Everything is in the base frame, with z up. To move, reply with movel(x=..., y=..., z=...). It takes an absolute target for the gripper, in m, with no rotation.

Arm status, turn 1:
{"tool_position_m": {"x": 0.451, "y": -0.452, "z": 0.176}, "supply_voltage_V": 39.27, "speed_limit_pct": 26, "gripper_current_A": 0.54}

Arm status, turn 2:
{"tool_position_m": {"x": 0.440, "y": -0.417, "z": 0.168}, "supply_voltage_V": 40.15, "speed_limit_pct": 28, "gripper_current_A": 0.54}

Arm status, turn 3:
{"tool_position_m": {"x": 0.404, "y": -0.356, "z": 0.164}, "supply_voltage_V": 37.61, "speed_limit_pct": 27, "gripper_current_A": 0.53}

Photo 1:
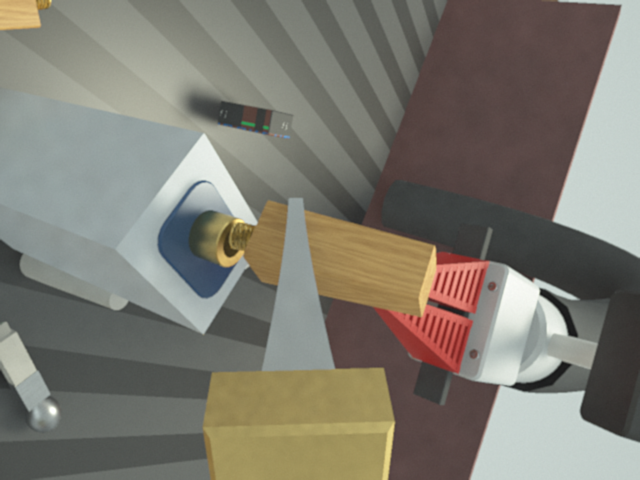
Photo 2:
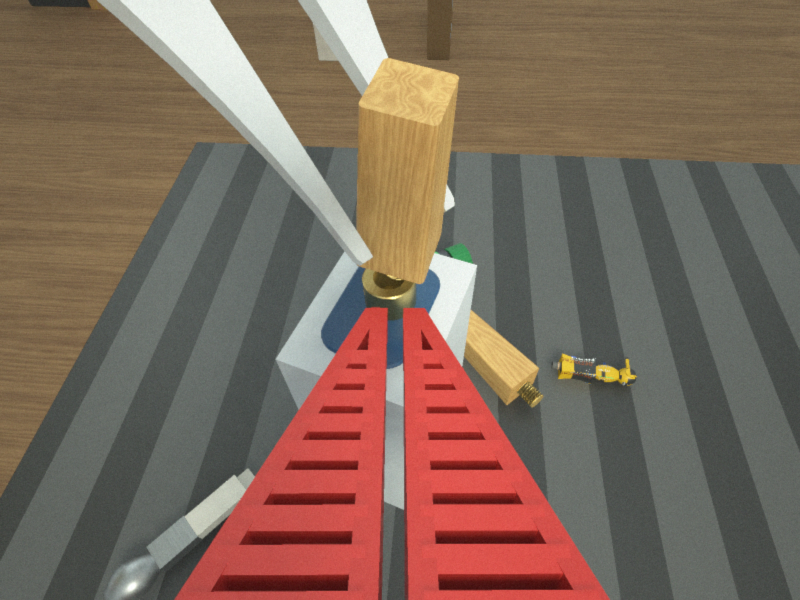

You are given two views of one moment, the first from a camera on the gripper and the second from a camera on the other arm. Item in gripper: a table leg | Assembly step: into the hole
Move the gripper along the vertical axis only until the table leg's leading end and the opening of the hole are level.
movel(x=0.404, y=-0.356, z=0.162)
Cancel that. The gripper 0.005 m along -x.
movel(x=0.399, y=-0.356, z=0.164)
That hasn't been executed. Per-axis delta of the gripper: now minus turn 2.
{"x": -0.036, "y": 0.061, "z": -0.004}
